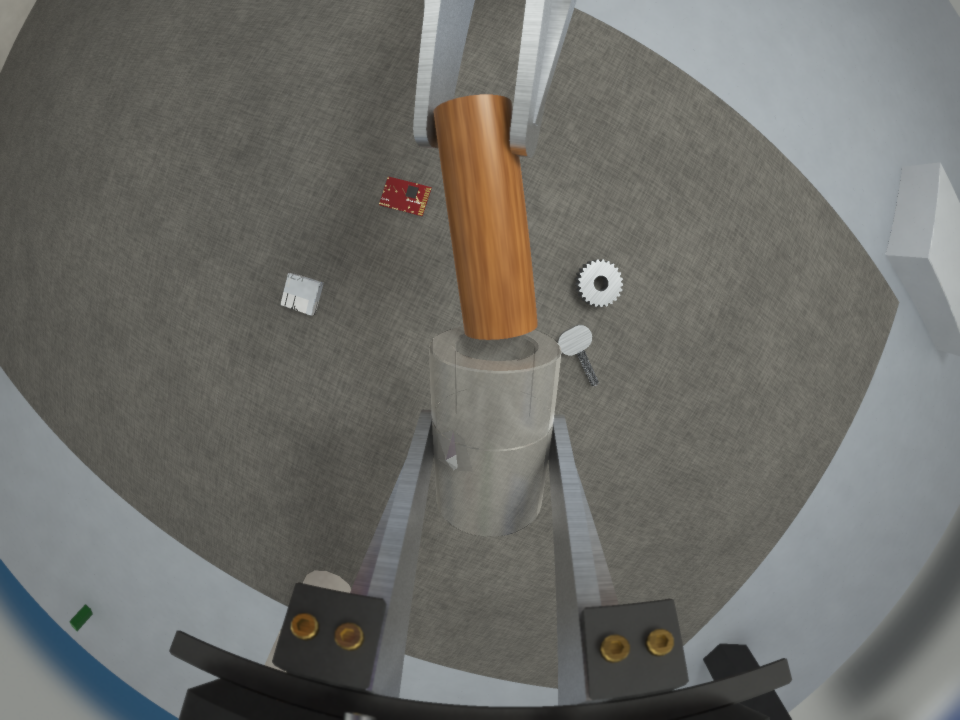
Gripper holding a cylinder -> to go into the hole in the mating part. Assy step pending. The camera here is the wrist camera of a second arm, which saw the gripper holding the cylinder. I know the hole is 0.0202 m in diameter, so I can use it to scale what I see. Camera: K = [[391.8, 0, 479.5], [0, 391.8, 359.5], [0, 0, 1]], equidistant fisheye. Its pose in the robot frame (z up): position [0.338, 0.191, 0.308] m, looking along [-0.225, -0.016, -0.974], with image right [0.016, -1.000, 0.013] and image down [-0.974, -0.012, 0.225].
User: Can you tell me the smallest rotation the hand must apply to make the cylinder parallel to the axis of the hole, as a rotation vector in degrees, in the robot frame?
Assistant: [1, -3, -8]
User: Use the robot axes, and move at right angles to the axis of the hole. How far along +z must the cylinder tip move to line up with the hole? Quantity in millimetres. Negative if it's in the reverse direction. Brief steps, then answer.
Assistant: Move right ≈ -1.3 mm, along [-0.01, -1.00, 0.06]
Move farther from the camera ≈ -4.4 mm, along [0.18, -0.07, -0.98]
z: -1.3 × 0.06 + -4.4 × -0.98 = 4.2 mm
Answer: +4.2
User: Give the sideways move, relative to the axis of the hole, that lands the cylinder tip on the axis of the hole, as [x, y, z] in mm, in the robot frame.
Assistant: [-0.8, 1.6, 4.2]
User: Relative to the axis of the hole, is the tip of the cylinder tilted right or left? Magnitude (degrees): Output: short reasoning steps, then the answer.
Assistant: Tip at (501, 327)
50 mm back along its center line: (476, 131)
If it were straight, that would be at (506, 128)
The difference has a component of 31.1 px left
At about 4.23 px/mm, that's 31.1 / 4.23 = 7.4 mm
Its tail end leans asin(7.4 / 50) = 9° that way, so its tip points right
Answer: right, 9°
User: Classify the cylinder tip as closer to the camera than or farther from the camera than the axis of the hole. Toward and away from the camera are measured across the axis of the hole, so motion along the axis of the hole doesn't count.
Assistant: farther
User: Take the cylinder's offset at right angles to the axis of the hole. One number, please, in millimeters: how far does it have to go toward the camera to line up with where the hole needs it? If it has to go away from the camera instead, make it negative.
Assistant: +4.4 mm
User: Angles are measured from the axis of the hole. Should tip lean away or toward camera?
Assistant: away
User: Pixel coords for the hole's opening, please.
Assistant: (495, 343)
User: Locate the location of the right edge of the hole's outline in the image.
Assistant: (535, 345)
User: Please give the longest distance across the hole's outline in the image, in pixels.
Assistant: 81 px
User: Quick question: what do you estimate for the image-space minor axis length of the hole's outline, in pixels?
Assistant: 29 px
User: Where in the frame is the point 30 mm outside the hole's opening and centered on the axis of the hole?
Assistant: (499, 221)
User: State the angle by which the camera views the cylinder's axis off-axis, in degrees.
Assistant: 74°
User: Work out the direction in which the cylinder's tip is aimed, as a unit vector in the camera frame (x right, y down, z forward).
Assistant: [0.13, 0.93, 0.35]
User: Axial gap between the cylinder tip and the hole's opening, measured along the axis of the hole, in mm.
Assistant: 2.8 mm
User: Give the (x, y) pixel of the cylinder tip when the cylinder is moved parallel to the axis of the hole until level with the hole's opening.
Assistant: (500, 337)
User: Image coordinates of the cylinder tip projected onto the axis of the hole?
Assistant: (495, 333)
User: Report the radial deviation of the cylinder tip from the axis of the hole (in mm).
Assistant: 4.6 mm
